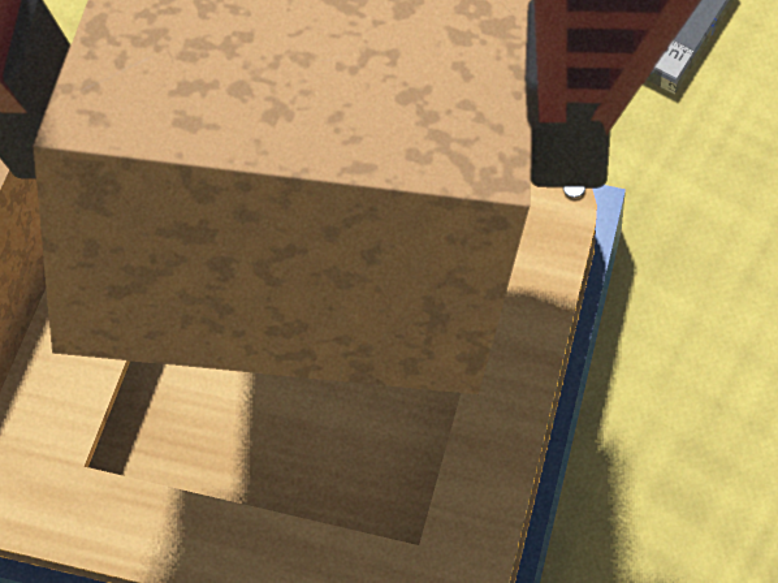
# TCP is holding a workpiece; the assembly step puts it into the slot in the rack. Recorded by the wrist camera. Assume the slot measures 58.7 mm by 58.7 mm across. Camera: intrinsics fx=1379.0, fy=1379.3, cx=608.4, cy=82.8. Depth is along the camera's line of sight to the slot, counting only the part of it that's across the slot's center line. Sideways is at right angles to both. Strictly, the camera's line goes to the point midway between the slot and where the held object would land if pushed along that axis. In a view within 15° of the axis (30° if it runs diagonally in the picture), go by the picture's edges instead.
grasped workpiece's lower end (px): (298, 216)
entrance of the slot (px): (305, 340)
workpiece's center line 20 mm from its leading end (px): (307, 120)
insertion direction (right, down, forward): [-0.03, 0.48, 0.88]
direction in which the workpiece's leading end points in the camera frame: [-0.22, 0.71, 0.67]
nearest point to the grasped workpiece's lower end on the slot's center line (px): (246, 225)
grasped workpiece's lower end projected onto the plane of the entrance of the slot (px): (347, 332)

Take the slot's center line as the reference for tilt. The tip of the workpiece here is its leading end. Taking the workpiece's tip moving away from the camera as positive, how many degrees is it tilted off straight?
-10.6°

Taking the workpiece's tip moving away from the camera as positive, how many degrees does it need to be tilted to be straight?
10.6°

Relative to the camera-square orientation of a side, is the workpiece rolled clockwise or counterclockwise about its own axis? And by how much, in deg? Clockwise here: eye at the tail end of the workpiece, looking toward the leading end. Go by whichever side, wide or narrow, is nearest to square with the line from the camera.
2.9° clockwise

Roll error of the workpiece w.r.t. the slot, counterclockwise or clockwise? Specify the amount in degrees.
12.0° counterclockwise

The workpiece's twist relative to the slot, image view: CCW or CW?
CCW
